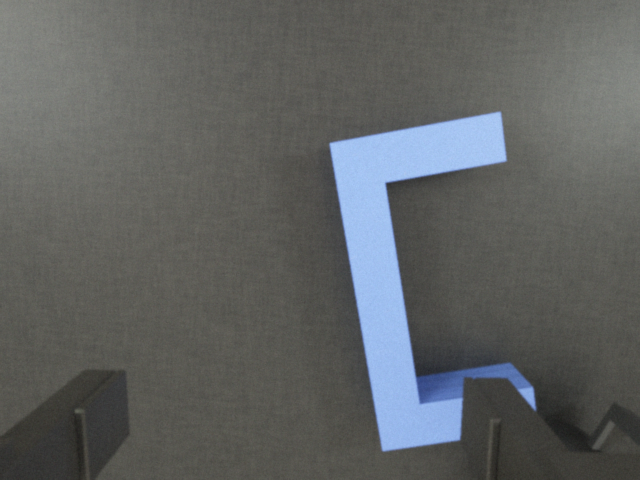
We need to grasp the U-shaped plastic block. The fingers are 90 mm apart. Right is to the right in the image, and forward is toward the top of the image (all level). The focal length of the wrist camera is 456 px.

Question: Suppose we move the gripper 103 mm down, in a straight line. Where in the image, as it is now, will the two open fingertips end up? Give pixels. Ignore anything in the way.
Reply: [220, 298] and [403, 301]

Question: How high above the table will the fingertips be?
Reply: 47 mm

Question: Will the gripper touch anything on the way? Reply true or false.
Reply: false

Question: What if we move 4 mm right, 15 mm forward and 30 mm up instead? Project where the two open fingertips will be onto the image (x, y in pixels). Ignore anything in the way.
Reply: [80, 406] and [528, 416]

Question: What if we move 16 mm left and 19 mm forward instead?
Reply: [65, 334] and [403, 340]
